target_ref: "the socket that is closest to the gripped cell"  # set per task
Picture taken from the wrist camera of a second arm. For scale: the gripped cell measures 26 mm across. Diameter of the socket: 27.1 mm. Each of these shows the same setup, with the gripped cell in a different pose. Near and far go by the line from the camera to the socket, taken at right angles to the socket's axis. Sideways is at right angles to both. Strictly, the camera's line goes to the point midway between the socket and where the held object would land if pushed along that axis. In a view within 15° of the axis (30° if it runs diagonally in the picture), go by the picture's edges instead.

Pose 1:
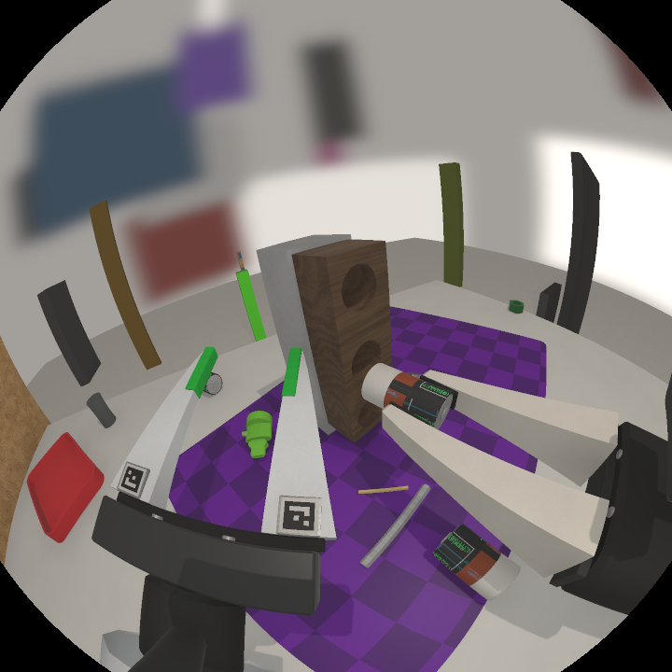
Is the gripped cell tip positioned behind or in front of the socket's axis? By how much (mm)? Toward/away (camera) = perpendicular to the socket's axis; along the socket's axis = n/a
behind, 10 mm
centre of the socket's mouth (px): (367, 360)
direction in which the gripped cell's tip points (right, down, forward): [-0.71, -0.27, 0.65]

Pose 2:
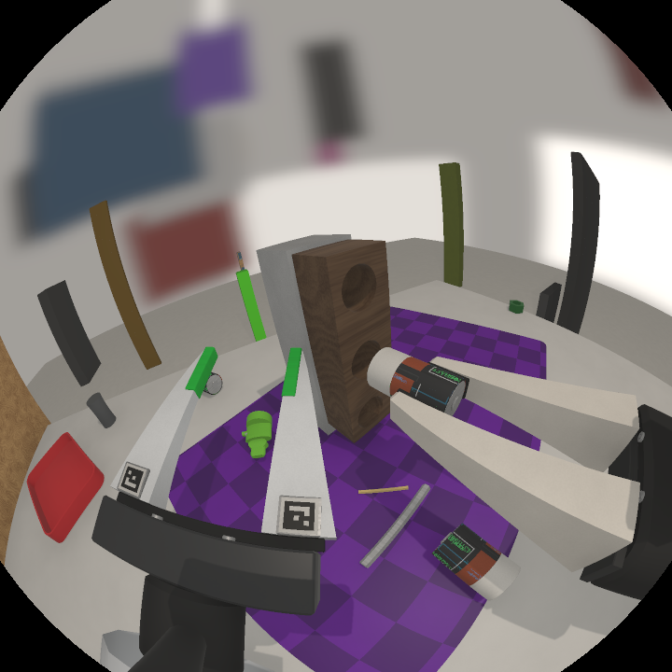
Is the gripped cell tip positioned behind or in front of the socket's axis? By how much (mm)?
0 mm
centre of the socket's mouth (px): (367, 360)
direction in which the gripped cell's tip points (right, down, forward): [-0.65, -0.29, 0.70]

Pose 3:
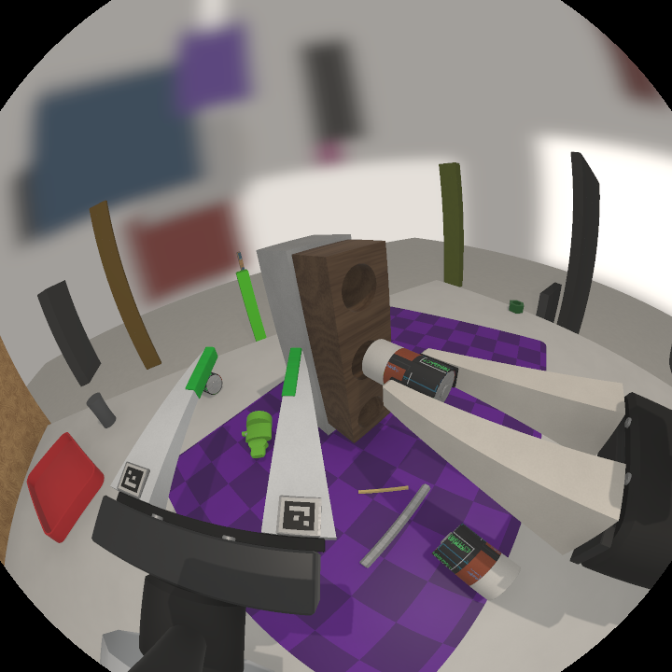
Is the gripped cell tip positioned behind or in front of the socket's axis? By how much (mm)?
behind, 4 mm
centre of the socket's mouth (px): (367, 360)
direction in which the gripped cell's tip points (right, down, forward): [-0.65, -0.31, 0.69]

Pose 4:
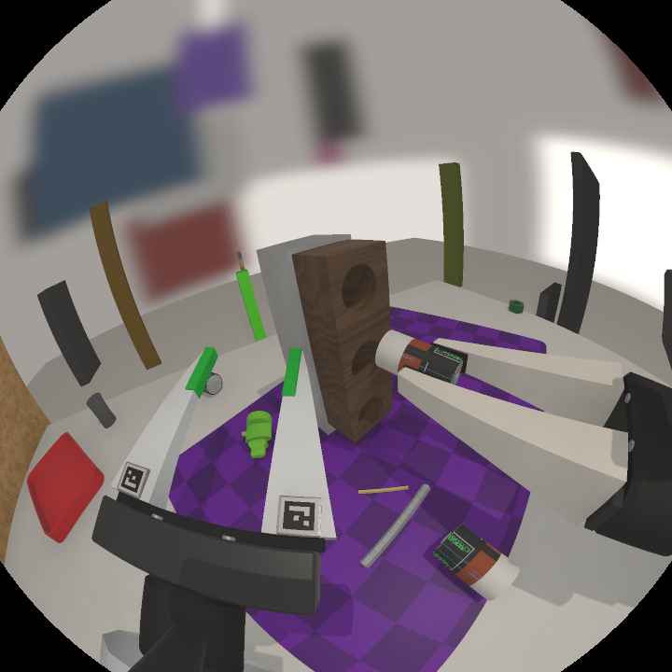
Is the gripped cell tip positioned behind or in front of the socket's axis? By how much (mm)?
behind, 11 mm
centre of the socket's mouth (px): (367, 360)
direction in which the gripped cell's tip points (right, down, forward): [-0.74, -0.34, 0.57]

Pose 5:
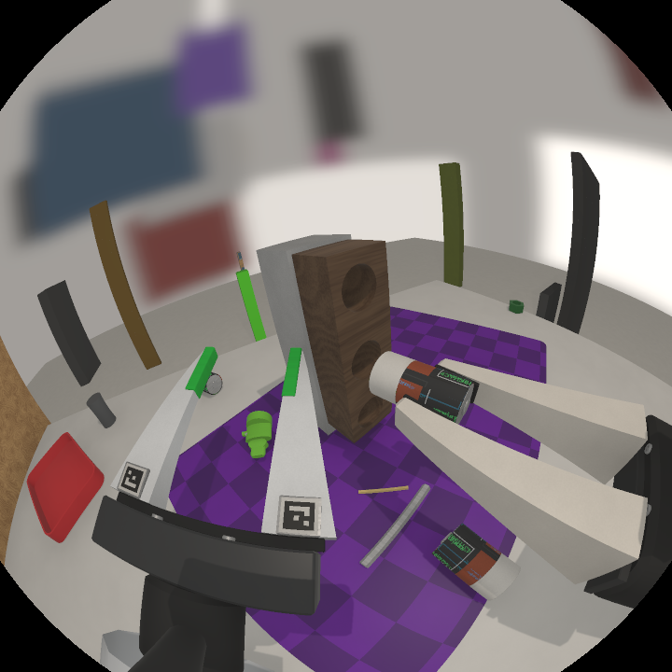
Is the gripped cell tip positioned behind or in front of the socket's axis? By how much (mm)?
in front, 7 mm
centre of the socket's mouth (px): (367, 360)
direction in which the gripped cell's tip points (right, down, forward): [-0.72, -0.26, 0.64]

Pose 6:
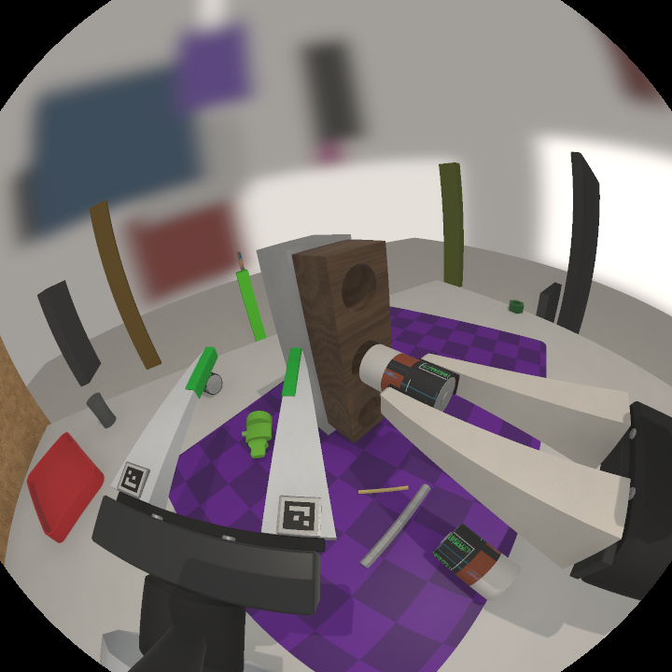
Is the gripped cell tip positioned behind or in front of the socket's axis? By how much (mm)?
0 mm
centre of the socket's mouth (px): (367, 360)
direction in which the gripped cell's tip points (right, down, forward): [-0.65, -0.29, 0.70]
